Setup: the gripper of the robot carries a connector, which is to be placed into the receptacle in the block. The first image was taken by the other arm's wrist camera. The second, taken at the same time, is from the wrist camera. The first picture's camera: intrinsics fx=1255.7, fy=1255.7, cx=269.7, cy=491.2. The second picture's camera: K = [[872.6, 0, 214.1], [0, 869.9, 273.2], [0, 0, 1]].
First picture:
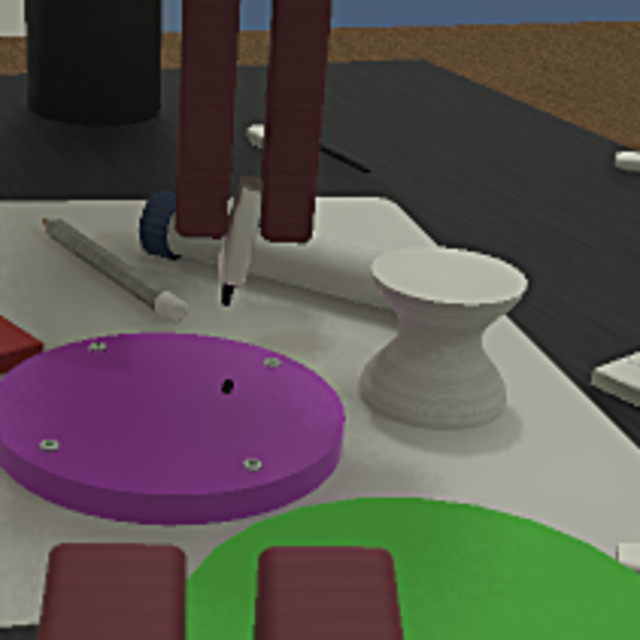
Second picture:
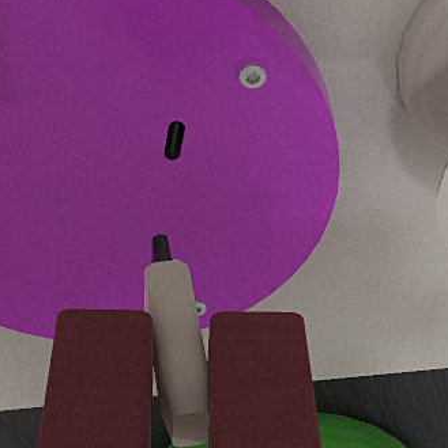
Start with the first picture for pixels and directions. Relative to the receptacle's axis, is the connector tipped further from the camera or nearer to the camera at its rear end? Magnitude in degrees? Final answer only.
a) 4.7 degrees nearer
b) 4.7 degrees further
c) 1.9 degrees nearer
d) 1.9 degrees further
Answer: a
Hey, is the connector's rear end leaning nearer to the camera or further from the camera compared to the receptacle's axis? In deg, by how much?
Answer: nearer, 4.7 degrees
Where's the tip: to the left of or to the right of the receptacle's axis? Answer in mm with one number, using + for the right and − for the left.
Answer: -2
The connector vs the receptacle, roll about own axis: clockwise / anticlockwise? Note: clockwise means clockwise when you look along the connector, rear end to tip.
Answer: anticlockwise
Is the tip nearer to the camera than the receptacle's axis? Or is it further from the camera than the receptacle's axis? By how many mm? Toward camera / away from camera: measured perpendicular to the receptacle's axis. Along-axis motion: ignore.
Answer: nearer, 2 mm
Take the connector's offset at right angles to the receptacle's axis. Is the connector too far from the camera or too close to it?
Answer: Too close to the camera, by 2 mm.
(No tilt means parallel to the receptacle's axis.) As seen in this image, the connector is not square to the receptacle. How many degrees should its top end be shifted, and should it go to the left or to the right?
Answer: 9.5 degrees, to the left
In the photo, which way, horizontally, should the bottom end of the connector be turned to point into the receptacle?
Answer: Right
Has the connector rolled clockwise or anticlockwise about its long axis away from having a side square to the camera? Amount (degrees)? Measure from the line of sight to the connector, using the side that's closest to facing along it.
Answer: Hard to tell from this view: probably between 4.0 degrees clockwise and 40.0 degrees anticlockwise. A closer look or another angle would help.
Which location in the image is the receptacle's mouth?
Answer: [227, 386]
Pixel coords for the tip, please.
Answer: [225, 298]
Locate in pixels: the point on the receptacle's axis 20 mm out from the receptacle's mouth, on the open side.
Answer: [231, 317]
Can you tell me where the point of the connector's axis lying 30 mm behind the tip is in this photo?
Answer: [250, 190]
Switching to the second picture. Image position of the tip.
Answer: [159, 250]
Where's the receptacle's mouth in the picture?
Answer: [174, 140]
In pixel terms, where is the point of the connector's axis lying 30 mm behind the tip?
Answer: [188, 418]
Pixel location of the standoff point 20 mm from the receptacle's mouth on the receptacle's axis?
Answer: [172, 218]
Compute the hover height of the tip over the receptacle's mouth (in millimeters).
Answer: 26 mm
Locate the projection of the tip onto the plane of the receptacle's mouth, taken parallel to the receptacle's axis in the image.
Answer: [163, 147]
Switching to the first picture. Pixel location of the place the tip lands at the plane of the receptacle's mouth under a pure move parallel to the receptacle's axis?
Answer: [221, 388]
